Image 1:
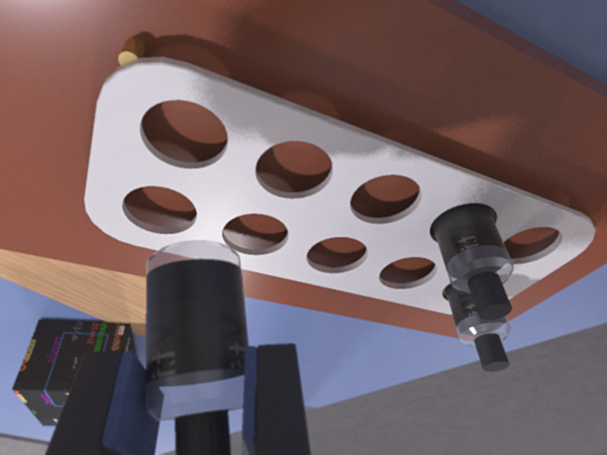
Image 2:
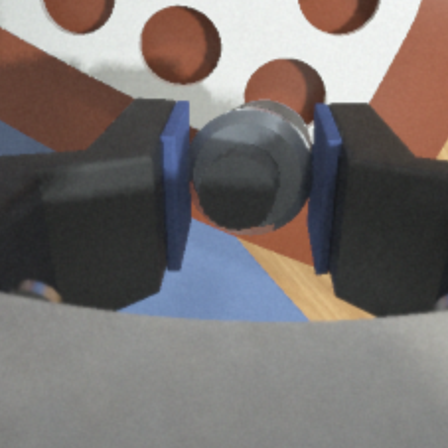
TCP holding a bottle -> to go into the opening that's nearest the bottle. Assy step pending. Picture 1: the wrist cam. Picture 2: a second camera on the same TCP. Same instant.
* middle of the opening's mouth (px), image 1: (184, 136)
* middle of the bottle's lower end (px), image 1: (194, 254)
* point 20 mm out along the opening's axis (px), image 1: (174, 186)
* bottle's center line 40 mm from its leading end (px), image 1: (203, 448)
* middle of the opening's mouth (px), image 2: (285, 97)
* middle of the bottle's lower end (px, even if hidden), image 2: (264, 146)
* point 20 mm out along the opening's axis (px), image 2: (289, 122)
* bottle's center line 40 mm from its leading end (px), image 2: (241, 184)
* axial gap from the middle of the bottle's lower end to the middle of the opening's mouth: 4.02 cm
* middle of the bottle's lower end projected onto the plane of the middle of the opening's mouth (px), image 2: (262, 90)
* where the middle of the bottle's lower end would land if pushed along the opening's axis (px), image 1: (210, 142)
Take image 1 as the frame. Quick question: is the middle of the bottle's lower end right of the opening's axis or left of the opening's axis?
right
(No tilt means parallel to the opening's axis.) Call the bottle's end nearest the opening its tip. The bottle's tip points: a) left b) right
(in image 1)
a
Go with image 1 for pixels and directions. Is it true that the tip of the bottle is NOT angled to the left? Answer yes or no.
no
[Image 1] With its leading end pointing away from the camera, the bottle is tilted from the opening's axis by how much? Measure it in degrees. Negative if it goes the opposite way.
-13
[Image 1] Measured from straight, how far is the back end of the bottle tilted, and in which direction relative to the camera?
13°, away from the camera
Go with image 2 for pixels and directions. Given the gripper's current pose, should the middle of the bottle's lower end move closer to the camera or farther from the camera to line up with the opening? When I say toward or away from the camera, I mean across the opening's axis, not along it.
farther
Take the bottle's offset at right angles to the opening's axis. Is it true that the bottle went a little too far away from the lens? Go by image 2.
No
